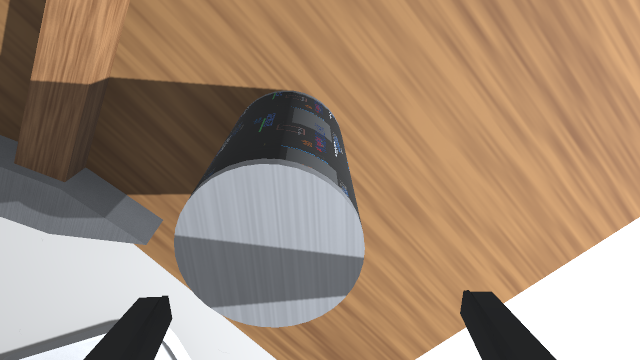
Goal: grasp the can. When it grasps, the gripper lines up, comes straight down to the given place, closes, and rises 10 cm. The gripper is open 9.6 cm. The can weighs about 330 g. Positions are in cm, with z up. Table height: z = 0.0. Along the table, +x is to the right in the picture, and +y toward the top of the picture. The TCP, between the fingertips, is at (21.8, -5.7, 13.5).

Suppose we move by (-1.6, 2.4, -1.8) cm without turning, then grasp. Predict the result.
It's held firmly, and lifts cleanly.

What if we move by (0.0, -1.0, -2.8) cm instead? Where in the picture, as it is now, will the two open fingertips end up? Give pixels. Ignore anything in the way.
(196, 280) and (435, 276)

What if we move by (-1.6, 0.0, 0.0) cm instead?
(123, 307) and (414, 301)

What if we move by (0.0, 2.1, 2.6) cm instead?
(127, 309) and (505, 302)
